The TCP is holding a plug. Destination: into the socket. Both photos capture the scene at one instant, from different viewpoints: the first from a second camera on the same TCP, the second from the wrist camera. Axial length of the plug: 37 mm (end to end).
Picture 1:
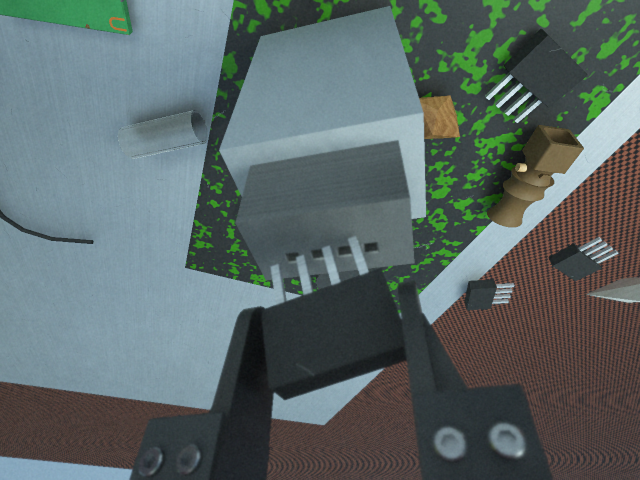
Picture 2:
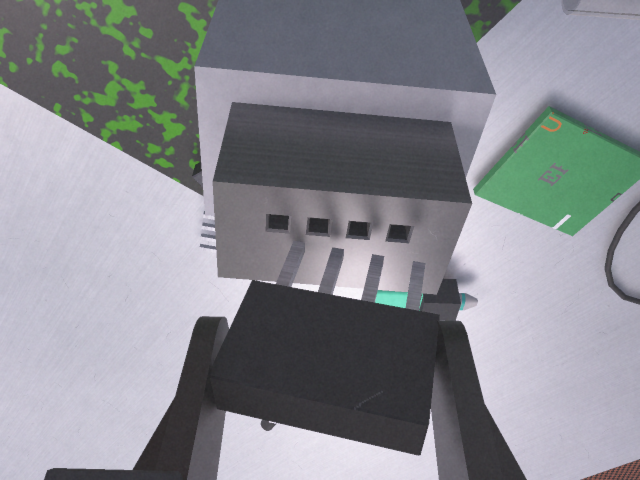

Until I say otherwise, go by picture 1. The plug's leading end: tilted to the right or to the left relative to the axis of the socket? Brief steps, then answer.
Leading end at (313, 253)
30 mm back along its center line: (337, 347)
If it were straight, that would be at (309, 349)
The difference has a component of 28.2 px to the right
At about 4.19 px/mm, that's 28.2 / 4.19 = 6.7 mm
Its rear end leans asin(6.7 / 30) = 13° that way, so its leading end points to the left
Answer: left
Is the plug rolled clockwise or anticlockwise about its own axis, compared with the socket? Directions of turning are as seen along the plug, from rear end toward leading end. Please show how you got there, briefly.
Across its leading end, its midline runs from (272, 268) to (356, 238)
Matched to the socket, that would run from (270, 266) to (357, 240)
So it's rolled about 5° anticlockwise
Answer: anticlockwise
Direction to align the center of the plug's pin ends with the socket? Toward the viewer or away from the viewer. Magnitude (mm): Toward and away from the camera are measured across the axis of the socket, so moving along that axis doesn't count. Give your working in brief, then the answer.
Picture 1: leading end at (313, 253), socket at (330, 253)
Picture 2: leading end at (357, 256), socket at (339, 228)
Let g be the gap along the axis, d the offset away from picture 1's camera, and s the offset to the right in picture 1
s ≈ -5.0 mm
In picture 1 it looks 0.2 mm out along the axis: 0.76 g + 0.65 d + 0.02 s = 0.2
In picture 2 it looks 5.4 mm out along the axis: 0.7 g - 0.67 d - 0.25 s = 5.4
Solving: g = 3.0 mm, d = -3.1 mm
Answer: away, 3.1 mm
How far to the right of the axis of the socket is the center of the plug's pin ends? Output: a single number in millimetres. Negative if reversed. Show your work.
Leading end at (313, 253), socket at (330, 253)
Gap along the axis ≈ 3.0 mm
Pushed straight in, it lands at (314, 246)
Its miss has a component of 16.8 px to the left
Scale that way ≈ 3.33 px/mm
Offset = 16.8 / 3.33 = 5.0 mm
Answer: -5.0
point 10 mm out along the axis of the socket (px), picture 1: (330, 279)
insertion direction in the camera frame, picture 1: [0.03, -0.73, 0.68]
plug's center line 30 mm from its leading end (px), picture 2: (323, 380)
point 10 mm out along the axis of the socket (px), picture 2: (339, 266)
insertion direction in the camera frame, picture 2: [0.03, -0.71, 0.70]
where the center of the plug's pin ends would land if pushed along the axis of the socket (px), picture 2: (357, 245)
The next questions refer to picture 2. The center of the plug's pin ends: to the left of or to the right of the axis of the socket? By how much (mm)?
right, 3.5 mm
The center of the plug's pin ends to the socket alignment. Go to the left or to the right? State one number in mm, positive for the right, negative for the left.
-3.5
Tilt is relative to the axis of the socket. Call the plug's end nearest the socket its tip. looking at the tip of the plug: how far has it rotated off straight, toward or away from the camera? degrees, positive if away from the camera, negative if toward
+5°
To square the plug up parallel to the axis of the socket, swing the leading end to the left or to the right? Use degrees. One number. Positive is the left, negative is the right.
12
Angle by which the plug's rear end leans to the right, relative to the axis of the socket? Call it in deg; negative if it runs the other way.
-12
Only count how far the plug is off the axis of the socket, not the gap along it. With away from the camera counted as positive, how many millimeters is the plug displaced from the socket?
4.7 mm
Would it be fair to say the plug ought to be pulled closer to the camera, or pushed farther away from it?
pulled
